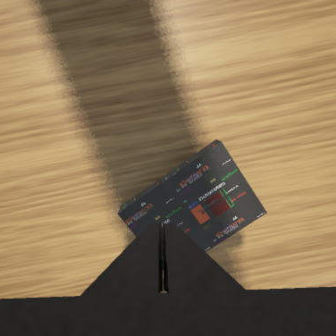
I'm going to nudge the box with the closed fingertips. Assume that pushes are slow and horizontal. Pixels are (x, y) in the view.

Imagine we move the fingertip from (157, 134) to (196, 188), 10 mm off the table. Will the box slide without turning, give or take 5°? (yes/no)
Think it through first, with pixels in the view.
In the view, it goes mostly down.
The center of mass is at (191, 209).
The push's line passes right of the center of mass.
Pushing down, right of the center of mass, turns it clockwise.
Answer: no
